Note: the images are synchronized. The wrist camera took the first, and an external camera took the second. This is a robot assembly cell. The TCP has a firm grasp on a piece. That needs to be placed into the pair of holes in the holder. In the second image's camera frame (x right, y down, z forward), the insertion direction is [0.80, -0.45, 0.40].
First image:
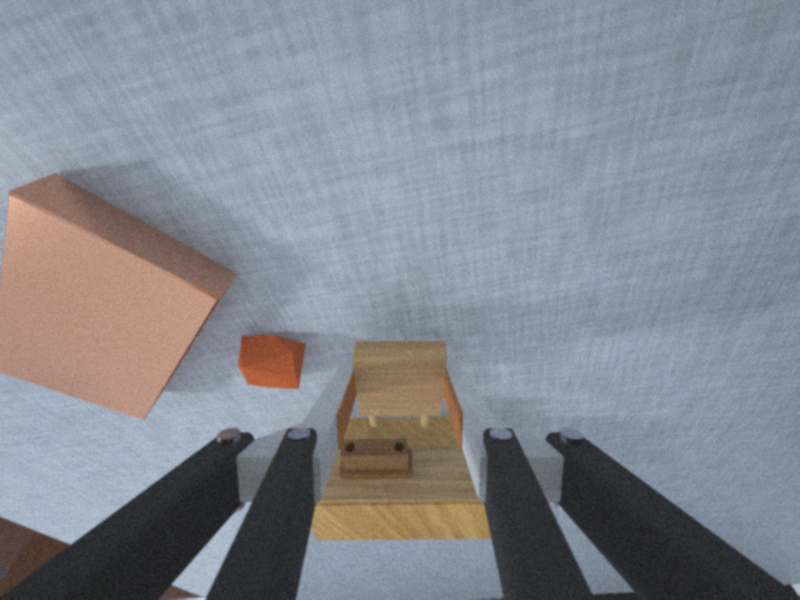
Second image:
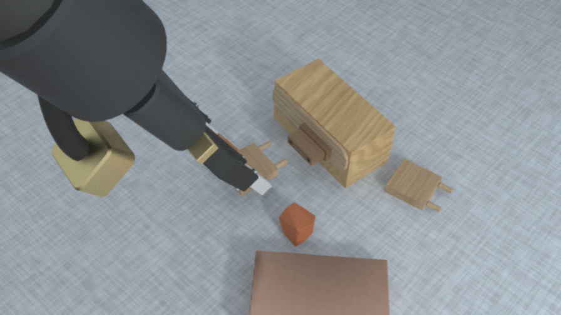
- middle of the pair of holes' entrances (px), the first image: x=374, y=447
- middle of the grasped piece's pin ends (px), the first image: x=400, y=423
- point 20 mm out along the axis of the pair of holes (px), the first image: x=371, y=421
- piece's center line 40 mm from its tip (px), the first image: x=400, y=357
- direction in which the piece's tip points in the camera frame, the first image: [0.00, 0.80, 0.60]
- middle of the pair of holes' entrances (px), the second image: x=299, y=150
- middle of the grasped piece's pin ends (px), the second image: x=278, y=151
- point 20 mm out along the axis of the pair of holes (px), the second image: x=277, y=162
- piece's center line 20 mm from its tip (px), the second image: x=256, y=163
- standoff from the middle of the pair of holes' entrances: 11.0 mm
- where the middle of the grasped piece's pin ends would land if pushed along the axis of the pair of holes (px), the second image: x=289, y=145
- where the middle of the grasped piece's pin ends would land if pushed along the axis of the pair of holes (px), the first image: x=400, y=437
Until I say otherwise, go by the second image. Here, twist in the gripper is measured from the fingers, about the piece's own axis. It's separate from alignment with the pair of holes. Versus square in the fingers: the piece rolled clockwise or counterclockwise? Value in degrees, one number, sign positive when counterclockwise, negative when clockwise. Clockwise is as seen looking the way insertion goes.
0
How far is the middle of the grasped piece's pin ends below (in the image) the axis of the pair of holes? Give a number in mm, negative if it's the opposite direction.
-7.1
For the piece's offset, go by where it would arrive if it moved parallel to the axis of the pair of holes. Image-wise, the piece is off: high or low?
High
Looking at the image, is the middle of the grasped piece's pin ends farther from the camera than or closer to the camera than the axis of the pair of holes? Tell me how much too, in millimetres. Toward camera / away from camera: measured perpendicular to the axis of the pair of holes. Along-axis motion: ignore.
farther, 9.6 mm
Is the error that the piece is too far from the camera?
Yes
